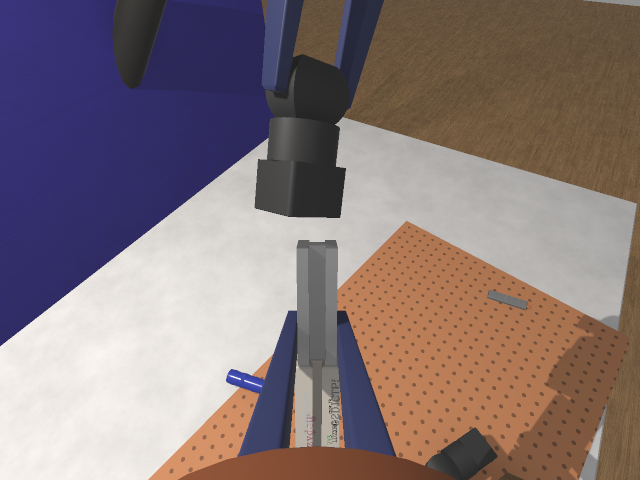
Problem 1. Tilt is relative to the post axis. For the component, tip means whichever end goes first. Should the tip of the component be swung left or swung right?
It should be swung right.
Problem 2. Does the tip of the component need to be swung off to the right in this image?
Yes.
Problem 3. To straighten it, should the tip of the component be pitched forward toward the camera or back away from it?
The tip should be pitched back away from the camera.
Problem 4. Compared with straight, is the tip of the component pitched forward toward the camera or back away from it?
The tip is pitched forward toward the camera.
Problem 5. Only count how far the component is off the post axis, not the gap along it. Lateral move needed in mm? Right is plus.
8.8 mm
